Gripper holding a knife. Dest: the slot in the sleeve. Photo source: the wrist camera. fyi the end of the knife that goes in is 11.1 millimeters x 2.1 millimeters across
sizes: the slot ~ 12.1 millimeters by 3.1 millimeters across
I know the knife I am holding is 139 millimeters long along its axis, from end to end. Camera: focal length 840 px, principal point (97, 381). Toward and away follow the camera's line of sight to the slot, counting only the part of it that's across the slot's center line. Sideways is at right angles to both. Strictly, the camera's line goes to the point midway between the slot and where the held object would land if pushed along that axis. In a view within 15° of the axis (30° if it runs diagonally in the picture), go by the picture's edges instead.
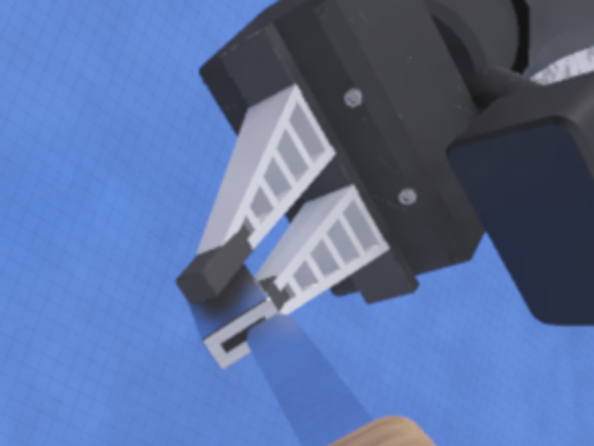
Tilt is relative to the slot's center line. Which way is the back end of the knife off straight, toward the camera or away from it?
Toward the camera, by 2°.
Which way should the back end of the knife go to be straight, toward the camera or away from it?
Away from the camera, by 2°.
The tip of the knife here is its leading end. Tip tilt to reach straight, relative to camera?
2° toward the camera.
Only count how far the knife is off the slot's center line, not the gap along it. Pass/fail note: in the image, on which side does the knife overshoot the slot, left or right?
Right
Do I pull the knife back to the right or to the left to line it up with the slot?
left
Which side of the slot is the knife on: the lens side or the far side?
the lens side
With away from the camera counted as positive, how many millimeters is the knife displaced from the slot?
-3.0 mm
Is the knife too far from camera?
No
